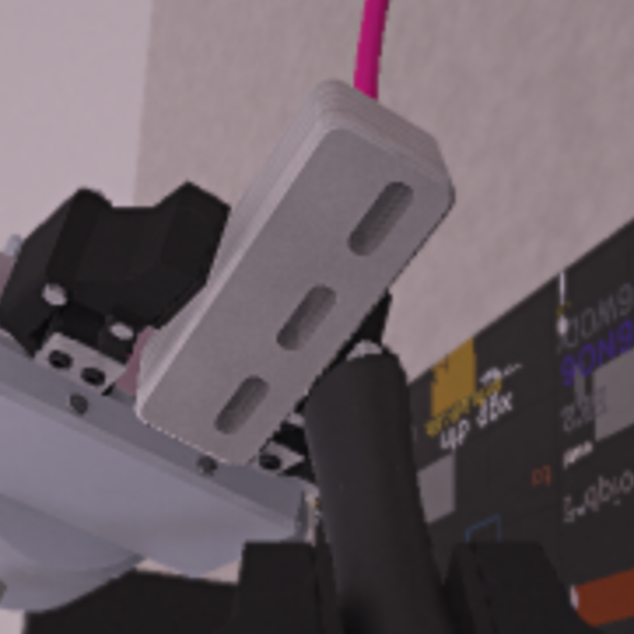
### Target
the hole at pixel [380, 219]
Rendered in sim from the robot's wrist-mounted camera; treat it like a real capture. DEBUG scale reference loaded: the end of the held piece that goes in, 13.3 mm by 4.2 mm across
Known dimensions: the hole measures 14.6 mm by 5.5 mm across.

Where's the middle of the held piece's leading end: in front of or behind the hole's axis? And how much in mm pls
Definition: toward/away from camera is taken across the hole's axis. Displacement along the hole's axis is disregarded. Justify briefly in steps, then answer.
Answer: Tip at (349, 372), hole at (380, 219)
Gap along the axis ≈ 25.5 mm
Pushed straight in, it lands at (337, 294)
Its miss has a component of 63.1 px away from the viewer
Scale that way ≈ 5.15 px/mm
Offset = 63.1 / 5.15 = 12.3 mm
Final answer: Behind, 12.3 mm
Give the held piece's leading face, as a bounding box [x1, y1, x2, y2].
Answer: [321, 341, 379, 402]
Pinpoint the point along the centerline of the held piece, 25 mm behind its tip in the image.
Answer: (364, 467)
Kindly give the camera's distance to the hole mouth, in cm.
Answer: 19.8 cm
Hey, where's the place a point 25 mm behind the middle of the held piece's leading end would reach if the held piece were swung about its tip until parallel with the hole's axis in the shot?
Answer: (364, 467)
